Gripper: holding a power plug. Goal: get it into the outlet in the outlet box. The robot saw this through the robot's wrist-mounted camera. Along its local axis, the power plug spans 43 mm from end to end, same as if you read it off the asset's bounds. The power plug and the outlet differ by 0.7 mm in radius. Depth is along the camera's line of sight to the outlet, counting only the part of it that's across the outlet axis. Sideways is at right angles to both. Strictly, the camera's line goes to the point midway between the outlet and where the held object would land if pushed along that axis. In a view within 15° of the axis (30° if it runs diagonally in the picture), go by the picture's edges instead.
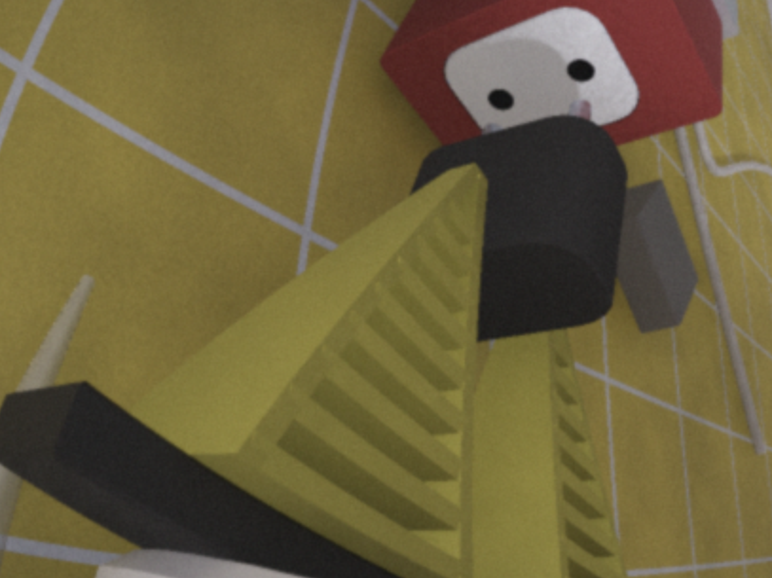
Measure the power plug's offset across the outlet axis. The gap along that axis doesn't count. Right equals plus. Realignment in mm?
-1.3 mm
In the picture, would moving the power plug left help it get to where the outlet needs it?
Yes
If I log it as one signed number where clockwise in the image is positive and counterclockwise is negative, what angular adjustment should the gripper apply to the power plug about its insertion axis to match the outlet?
-5°
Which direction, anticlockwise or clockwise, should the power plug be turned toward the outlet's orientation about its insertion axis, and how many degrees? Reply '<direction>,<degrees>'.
anticlockwise,5
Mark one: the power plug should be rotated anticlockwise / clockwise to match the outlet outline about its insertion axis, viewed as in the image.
anticlockwise
